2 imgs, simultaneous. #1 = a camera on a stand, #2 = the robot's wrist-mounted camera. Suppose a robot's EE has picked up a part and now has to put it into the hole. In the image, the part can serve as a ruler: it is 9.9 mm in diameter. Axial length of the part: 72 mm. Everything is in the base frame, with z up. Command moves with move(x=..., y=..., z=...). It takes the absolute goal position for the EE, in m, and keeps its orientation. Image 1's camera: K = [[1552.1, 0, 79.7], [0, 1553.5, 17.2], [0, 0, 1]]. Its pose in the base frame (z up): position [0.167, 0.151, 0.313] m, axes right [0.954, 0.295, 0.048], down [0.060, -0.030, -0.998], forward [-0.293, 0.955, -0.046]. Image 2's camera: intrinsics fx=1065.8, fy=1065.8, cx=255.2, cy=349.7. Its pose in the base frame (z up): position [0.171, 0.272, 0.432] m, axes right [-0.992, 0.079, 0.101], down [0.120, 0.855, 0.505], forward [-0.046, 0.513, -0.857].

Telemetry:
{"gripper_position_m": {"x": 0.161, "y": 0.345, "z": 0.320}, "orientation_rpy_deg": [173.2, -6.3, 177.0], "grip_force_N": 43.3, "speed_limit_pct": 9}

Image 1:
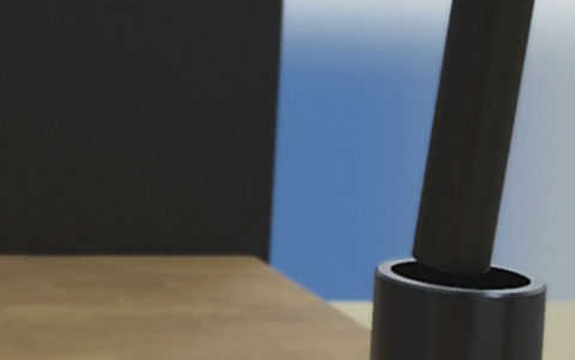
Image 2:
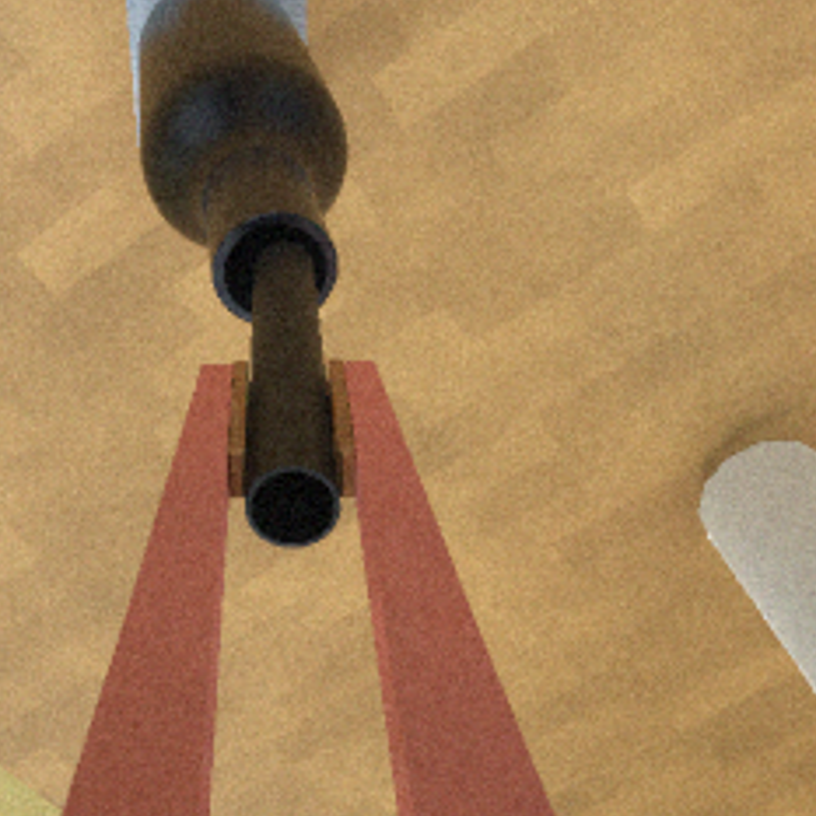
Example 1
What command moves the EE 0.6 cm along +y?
move(x=0.161, y=0.351, z=0.320)
